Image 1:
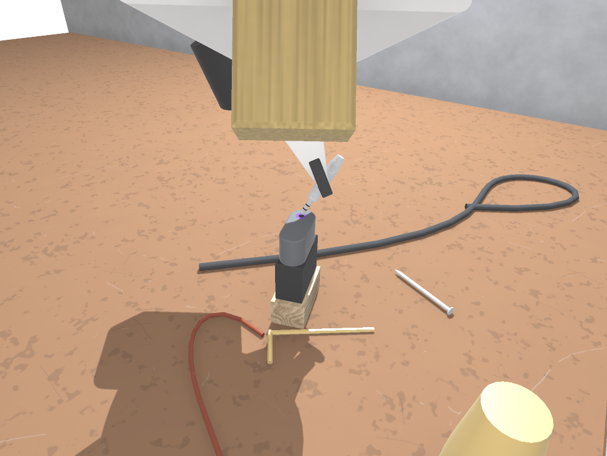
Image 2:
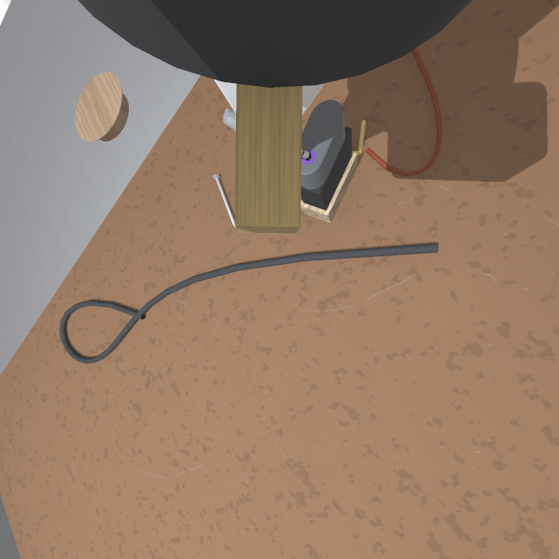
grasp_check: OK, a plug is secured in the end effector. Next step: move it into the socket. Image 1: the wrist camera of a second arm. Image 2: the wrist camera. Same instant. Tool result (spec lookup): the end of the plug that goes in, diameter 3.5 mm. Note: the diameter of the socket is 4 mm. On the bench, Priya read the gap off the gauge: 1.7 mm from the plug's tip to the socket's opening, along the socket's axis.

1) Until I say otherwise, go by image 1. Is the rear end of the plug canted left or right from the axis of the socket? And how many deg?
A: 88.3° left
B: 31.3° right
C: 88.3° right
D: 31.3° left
B
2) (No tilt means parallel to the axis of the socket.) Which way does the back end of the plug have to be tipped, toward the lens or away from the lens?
Toward the lens
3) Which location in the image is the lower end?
(301, 213)
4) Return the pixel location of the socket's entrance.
(301, 215)
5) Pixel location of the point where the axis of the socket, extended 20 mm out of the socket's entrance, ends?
(302, 191)
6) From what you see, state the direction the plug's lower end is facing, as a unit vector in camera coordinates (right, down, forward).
[-0.54, 0.77, 0.34]
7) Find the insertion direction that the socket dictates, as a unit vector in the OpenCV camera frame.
[-0.02, 0.84, 0.54]
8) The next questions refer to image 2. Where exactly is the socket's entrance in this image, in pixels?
(308, 157)
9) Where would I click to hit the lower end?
(307, 155)
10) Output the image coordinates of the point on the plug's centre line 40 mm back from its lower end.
(245, 125)
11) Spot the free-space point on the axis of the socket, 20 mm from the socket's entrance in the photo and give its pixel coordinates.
(299, 134)
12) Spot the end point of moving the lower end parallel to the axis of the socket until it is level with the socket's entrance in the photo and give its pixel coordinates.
(308, 157)
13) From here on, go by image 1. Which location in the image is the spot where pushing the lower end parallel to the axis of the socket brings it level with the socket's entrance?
(301, 215)
